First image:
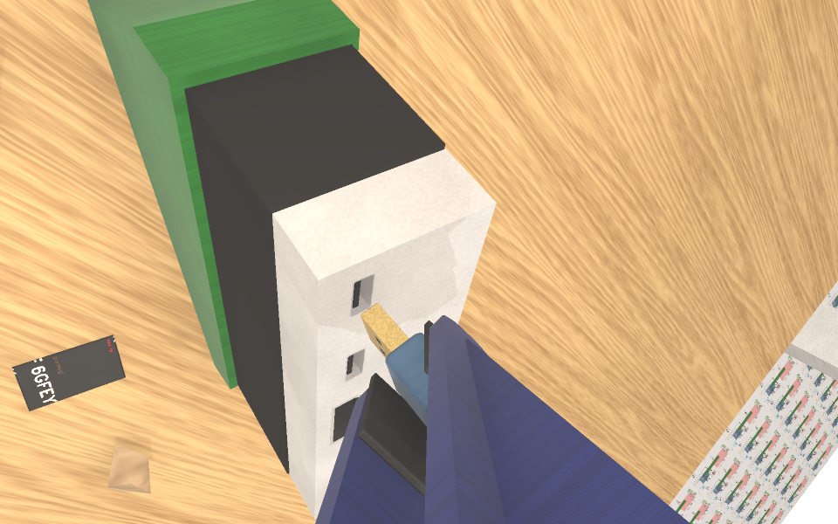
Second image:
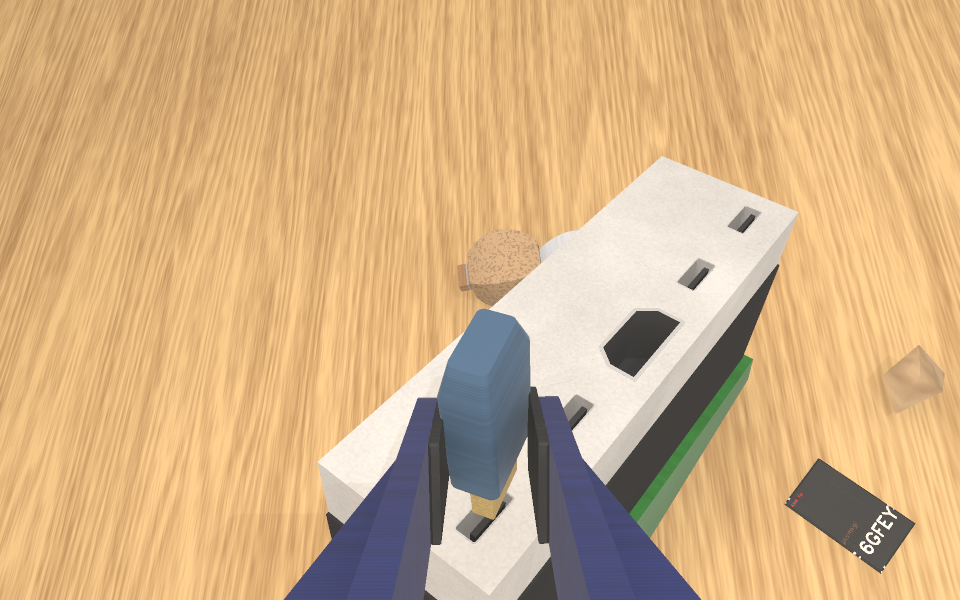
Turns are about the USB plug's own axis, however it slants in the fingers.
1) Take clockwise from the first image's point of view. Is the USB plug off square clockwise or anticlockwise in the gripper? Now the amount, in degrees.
Clockwise, 23 degrees
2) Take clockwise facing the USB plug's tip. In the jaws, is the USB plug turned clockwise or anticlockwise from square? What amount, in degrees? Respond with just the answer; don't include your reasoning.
Anticlockwise, 23 degrees
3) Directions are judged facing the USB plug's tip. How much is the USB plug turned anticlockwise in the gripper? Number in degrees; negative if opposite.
23
